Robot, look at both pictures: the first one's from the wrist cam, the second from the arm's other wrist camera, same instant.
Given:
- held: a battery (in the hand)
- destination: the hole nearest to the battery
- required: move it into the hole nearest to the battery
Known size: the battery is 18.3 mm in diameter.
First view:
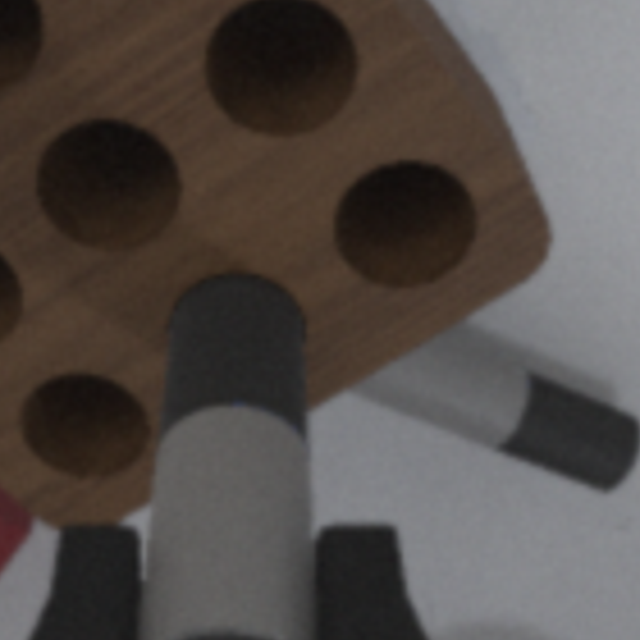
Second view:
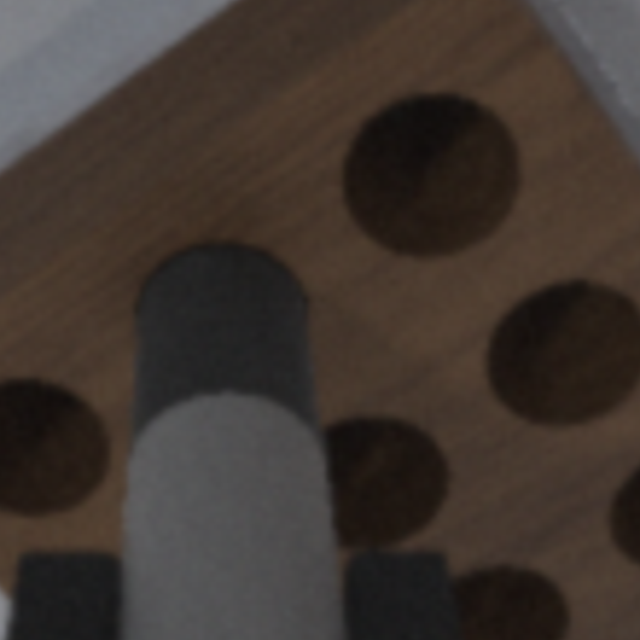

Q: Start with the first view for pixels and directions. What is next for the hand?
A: It's lined up and straight, so guide it straight in.
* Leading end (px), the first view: (236, 332)
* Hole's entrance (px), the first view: (237, 332)
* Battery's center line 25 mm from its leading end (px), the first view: (233, 443)
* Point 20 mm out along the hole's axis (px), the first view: (234, 418)
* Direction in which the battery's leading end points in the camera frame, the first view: [0.02, -0.47, 0.88]
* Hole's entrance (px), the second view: (221, 319)
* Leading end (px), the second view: (222, 320)
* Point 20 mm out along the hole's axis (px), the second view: (225, 419)
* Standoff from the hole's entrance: 0 mm
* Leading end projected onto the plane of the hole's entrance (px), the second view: (222, 320)
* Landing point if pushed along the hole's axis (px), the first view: (237, 332)
